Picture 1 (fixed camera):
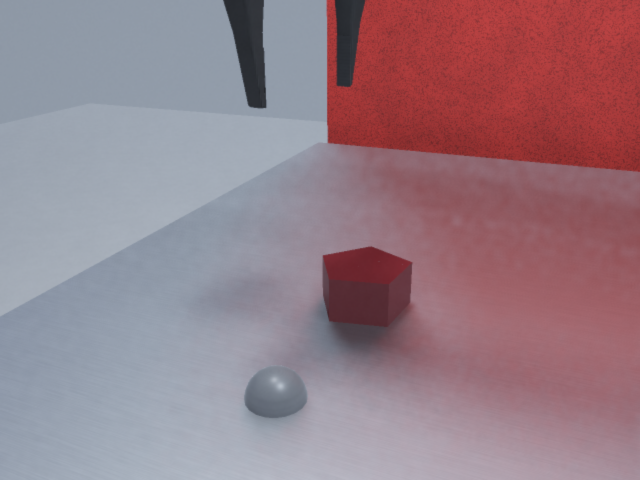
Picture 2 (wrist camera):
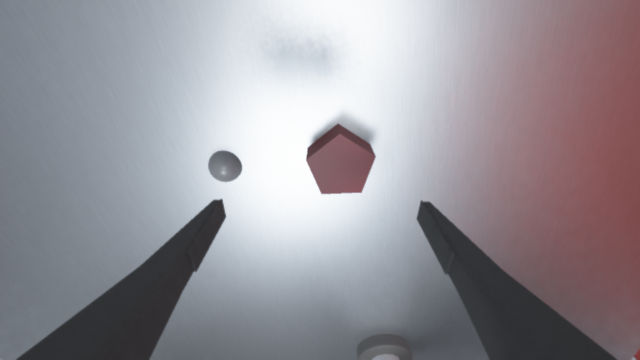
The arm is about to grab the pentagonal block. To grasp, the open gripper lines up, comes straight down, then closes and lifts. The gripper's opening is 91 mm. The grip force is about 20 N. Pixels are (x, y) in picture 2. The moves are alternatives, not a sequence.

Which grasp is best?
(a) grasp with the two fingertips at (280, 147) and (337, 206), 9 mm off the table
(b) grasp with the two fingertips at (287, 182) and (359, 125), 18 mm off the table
(b)

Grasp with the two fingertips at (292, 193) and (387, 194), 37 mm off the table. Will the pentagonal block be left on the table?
Yes.

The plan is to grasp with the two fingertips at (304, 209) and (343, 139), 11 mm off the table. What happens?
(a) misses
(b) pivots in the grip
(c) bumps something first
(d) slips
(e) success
c
